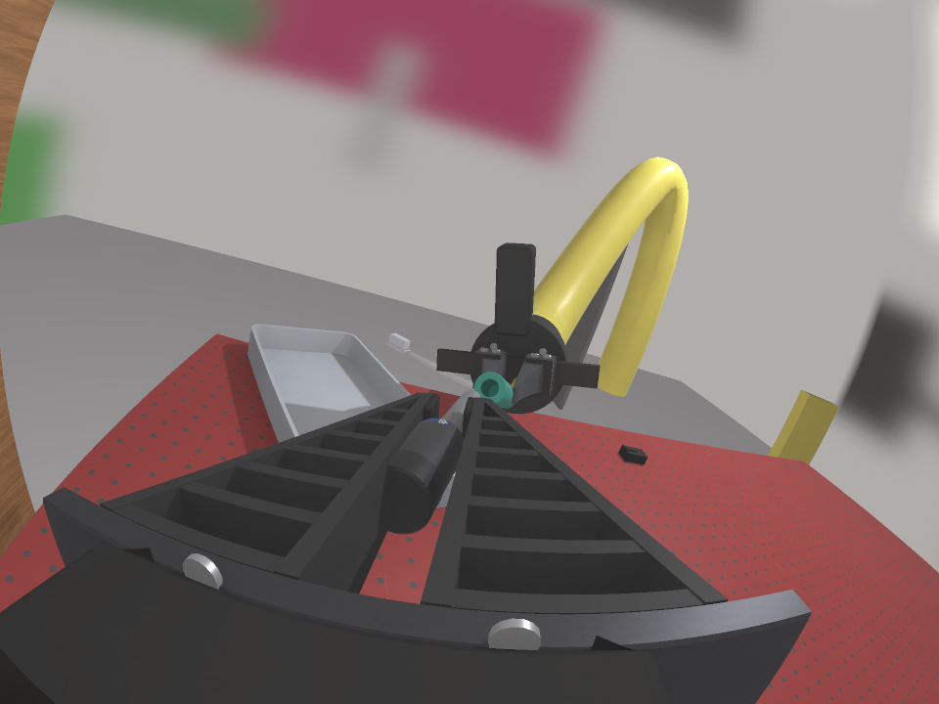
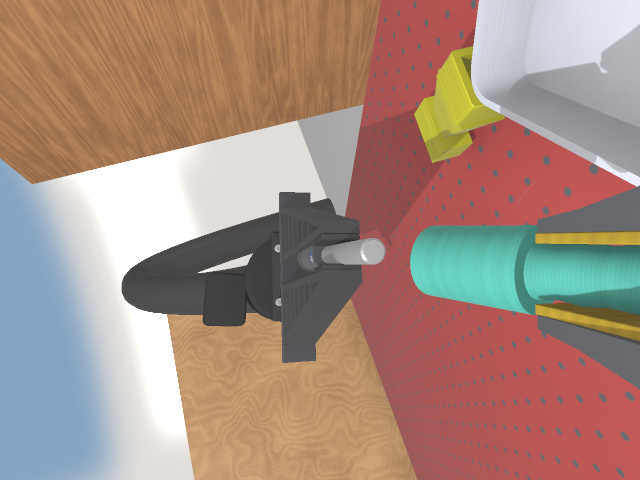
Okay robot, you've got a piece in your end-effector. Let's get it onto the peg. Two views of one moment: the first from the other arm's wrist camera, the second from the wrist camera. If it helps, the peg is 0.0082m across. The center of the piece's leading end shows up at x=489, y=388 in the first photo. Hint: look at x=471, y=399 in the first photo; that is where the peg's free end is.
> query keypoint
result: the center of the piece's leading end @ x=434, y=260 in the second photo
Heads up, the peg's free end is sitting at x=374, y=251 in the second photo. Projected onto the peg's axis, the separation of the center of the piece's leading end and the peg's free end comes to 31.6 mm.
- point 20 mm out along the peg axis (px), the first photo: x=479, y=388
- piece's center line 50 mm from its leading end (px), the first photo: x=505, y=399
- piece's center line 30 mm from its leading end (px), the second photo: x=582, y=274
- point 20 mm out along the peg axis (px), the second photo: x=402, y=248
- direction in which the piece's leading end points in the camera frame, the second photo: [-0.55, -0.03, 0.84]
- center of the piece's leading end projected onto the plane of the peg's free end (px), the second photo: x=380, y=261
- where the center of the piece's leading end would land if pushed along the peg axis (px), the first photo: x=479, y=405
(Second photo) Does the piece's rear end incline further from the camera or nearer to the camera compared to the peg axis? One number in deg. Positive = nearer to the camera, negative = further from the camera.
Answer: -20
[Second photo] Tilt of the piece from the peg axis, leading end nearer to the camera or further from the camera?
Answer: nearer
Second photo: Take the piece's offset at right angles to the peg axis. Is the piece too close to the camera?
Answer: No.
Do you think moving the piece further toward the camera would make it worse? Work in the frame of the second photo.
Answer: No
